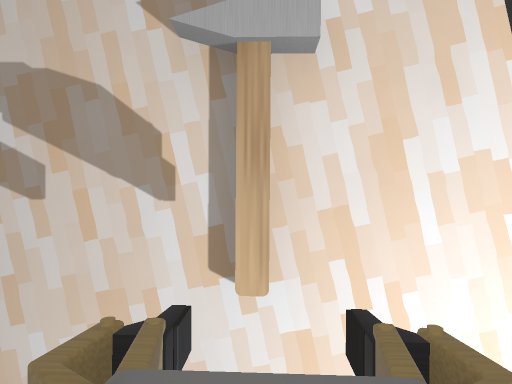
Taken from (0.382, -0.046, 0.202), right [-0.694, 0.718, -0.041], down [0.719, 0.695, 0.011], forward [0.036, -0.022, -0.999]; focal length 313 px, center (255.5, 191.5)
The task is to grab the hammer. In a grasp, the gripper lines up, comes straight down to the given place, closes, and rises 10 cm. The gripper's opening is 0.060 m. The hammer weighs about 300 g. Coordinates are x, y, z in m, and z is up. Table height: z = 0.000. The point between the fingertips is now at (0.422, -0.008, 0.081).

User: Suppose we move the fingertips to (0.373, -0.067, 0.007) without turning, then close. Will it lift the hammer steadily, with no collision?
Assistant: Yes

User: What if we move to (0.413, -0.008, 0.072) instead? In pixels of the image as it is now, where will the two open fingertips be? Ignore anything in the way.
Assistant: (211, 303) and (355, 306)

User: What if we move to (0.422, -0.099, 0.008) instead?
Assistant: (118, 176) and (212, 176)

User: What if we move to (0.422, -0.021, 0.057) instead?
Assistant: (185, 287) and (313, 289)

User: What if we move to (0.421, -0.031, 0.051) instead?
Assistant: (174, 268) and (297, 270)

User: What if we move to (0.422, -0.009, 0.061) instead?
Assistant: (200, 306) and (332, 309)

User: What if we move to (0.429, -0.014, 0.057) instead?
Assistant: (185, 308) and (313, 311)

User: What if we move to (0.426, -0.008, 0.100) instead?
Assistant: (170, 362) and (352, 368)
